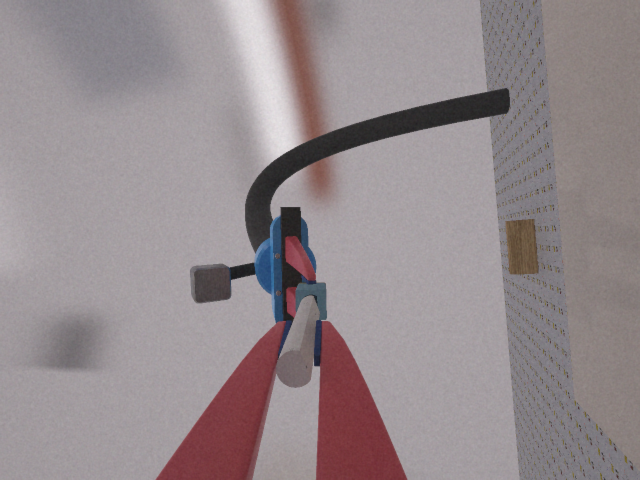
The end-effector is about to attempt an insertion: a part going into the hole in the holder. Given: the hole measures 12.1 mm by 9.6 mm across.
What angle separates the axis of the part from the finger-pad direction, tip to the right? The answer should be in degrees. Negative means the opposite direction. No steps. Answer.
0
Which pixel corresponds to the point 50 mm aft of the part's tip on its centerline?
[302, 339]
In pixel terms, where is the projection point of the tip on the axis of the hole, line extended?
[310, 310]
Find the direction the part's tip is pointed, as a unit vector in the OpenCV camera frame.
[0.04, -0.05, 1.00]
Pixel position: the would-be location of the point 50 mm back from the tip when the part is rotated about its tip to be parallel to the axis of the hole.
[306, 339]
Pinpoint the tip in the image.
[310, 306]
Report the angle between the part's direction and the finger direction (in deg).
11 degrees
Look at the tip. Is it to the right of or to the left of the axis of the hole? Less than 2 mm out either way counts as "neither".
neither
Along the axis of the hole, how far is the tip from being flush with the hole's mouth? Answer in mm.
Unclear from nearly end-on: roughly 9 to 29 mm. A side view would settle it.
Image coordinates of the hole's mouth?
[311, 305]
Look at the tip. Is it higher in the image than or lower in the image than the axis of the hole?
higher
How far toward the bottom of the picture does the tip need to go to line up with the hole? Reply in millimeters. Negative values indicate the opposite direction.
2.3
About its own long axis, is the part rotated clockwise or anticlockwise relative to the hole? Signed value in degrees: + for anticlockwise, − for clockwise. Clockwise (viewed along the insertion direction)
20
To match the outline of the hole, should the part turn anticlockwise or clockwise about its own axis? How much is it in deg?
clockwise, 20 degrees
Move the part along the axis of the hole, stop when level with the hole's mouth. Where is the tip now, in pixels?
[311, 301]
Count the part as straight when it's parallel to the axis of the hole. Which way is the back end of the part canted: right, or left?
It's canted left.
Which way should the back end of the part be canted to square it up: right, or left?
It should be canted right.
